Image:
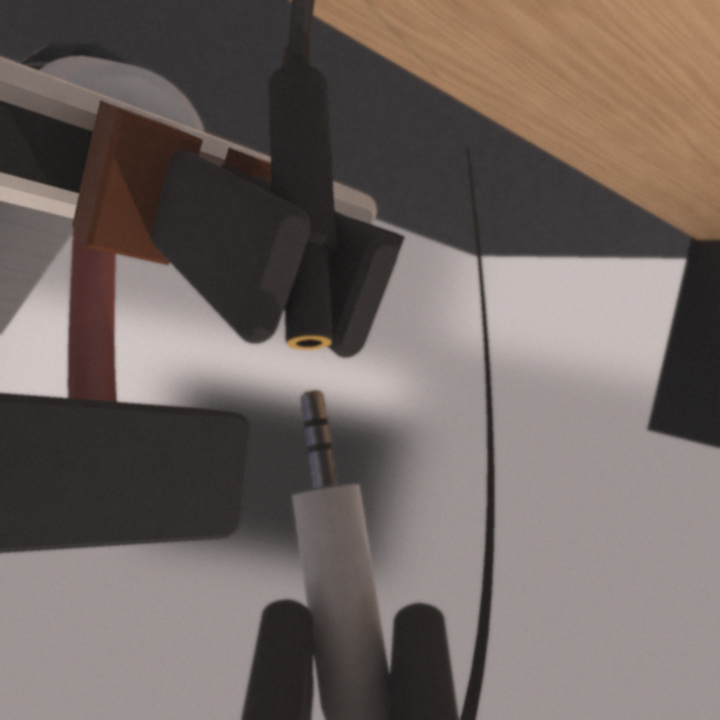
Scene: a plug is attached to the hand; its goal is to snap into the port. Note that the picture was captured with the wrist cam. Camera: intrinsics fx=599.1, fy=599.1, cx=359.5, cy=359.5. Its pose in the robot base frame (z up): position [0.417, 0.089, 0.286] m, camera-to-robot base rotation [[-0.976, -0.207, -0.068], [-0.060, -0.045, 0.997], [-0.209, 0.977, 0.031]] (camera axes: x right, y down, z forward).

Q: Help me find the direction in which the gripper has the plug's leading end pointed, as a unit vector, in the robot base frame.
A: [0.34, 0.30, -0.89]
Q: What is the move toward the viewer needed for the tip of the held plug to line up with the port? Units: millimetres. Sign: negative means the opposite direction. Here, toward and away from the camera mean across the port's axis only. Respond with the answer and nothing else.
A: -2.0
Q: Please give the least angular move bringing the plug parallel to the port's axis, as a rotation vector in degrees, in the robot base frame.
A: [1, 5, 2]
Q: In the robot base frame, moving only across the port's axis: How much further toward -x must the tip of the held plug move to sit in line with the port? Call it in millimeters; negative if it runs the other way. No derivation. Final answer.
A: 0.1
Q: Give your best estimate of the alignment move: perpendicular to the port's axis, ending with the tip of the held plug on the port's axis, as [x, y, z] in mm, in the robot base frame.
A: [-0.1, 1.9, 0.6]
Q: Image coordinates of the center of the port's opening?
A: (309, 343)
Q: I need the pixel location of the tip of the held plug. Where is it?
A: (311, 392)
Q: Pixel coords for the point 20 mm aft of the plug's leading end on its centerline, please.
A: (332, 534)
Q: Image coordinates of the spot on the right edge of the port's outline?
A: (322, 342)
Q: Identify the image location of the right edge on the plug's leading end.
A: (319, 390)
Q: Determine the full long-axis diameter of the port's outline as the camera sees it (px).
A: 27
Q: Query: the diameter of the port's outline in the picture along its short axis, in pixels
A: 8
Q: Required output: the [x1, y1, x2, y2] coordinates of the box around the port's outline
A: [295, 338, 322, 347]
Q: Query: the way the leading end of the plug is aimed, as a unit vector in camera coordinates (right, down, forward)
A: [-0.16, -0.95, 0.25]
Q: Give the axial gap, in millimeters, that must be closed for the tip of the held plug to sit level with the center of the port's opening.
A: 8.1 mm
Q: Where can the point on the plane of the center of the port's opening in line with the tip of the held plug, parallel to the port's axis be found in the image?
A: (309, 338)
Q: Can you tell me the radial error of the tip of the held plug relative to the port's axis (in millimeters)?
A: 2.0
